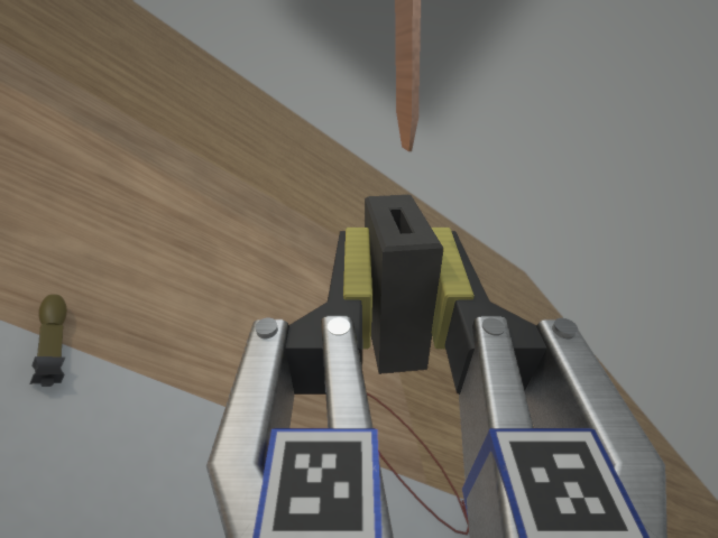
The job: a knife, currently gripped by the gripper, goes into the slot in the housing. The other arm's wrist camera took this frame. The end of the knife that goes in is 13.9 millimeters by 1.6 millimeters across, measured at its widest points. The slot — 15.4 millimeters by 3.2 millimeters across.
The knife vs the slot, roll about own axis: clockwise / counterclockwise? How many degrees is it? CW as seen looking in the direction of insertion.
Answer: 3.2° counterclockwise
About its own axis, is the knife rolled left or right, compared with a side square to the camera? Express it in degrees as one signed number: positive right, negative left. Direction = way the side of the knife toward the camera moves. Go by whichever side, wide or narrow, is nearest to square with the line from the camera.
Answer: +15.9
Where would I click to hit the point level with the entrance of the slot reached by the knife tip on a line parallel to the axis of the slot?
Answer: [402, 213]
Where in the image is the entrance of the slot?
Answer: [400, 219]
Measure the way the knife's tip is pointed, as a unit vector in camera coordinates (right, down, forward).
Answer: [0.06, 0.87, 0.48]
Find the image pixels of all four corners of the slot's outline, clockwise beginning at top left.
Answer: [389, 208], [400, 208], [413, 232], [401, 233]
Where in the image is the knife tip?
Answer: [406, 149]
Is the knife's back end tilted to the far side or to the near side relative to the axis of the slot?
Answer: Far side
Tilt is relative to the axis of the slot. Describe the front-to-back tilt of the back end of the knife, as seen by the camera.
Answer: Leaning away from the camera
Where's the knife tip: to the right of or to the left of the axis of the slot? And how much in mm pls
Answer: 0.4 mm right
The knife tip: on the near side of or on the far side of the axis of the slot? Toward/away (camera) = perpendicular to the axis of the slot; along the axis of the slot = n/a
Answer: Far side
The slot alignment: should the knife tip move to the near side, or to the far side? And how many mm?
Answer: 4.2 mm to the near side
